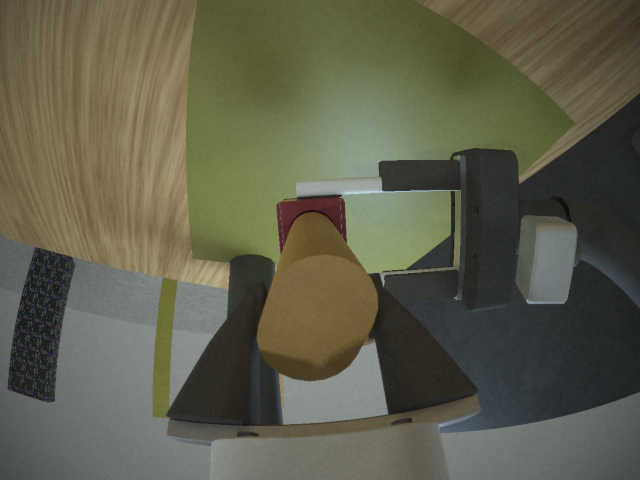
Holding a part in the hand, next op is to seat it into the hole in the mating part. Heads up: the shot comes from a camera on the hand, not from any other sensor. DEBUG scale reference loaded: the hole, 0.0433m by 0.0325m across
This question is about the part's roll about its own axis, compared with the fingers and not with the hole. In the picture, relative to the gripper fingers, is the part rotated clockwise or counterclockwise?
It's rotated clockwise.
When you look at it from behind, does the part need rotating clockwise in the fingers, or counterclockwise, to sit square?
counterclockwise
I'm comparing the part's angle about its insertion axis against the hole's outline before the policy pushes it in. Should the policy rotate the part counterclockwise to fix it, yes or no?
Yes.
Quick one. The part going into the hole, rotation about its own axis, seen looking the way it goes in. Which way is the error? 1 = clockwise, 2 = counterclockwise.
1
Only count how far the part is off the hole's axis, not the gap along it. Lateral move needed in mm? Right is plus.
2.4 mm
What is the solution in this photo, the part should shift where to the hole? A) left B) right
B
